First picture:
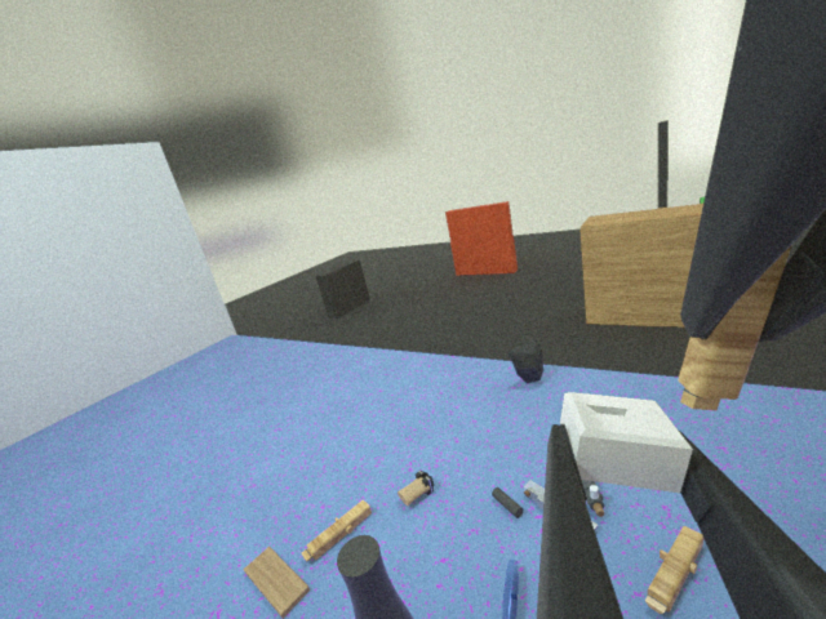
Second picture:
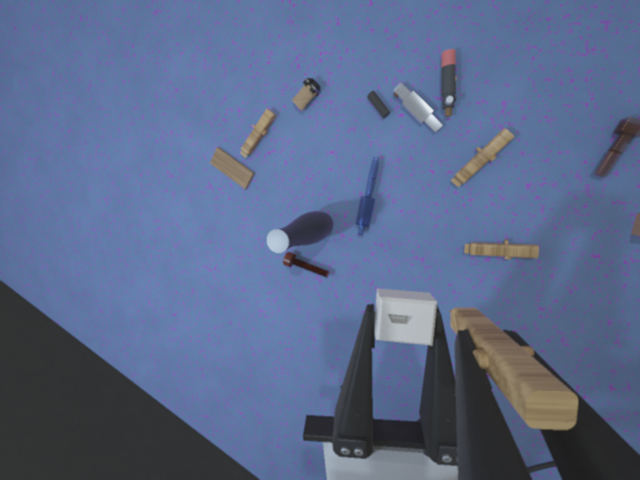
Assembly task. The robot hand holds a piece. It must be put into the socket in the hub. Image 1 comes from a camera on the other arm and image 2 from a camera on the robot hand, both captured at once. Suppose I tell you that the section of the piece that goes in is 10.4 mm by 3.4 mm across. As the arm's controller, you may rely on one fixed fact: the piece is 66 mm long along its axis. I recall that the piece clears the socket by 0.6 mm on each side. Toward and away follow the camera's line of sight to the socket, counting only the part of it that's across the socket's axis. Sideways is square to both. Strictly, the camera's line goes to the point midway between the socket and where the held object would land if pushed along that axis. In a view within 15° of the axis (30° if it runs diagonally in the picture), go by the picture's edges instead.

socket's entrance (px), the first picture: (608,410)
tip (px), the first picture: (701,406)
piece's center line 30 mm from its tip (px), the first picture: (730,314)
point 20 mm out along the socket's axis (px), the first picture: (620,350)
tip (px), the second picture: (459,313)
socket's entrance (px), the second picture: (399,319)
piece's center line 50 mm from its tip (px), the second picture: (517,374)
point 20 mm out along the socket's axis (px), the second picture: (407,337)
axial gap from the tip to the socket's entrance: 1 mm
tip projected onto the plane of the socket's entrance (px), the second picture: (458,312)
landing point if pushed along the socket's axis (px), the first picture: (700,409)
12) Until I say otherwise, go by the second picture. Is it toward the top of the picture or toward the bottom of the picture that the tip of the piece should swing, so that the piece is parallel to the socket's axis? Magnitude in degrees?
down, 1°
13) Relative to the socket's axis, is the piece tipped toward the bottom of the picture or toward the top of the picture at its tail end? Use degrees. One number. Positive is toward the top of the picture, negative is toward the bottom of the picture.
-1
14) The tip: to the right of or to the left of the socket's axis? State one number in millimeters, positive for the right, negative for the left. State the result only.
28
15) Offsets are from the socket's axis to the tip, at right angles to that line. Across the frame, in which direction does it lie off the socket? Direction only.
right
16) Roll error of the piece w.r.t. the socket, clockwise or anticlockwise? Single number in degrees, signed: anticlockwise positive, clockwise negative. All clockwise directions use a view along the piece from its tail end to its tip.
5
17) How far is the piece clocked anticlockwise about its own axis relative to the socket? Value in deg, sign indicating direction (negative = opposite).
5
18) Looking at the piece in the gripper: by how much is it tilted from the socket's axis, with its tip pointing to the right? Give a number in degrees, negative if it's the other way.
-1
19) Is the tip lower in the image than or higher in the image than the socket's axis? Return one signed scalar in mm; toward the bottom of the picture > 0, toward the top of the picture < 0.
-5
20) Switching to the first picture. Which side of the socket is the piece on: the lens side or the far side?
the far side
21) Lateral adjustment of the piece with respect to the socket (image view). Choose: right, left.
Left
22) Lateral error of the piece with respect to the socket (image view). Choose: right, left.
Right
